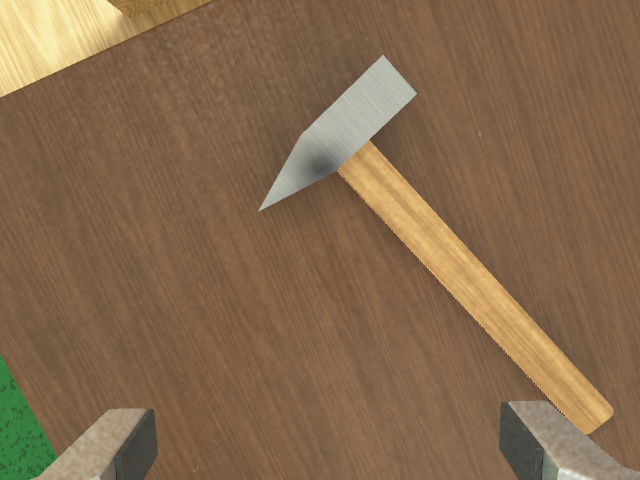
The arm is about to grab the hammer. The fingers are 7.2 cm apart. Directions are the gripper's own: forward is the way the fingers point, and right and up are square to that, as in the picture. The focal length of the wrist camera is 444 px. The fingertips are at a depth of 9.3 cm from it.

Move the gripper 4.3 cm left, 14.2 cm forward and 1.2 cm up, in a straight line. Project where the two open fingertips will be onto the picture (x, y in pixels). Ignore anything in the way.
(171, 252) and (309, 249)

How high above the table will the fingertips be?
3.3 cm

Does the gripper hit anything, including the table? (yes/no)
no

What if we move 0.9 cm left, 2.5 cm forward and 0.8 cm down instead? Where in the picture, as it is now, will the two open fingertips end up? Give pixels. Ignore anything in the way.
(158, 404) and (426, 399)

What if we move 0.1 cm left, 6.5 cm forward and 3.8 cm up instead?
(214, 217) and (424, 212)

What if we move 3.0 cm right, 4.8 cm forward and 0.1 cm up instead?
(307, 337) and (536, 332)

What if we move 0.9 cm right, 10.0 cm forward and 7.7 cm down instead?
(269, 456) and (426, 453)

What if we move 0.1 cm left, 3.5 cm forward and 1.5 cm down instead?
(202, 408) and (448, 403)
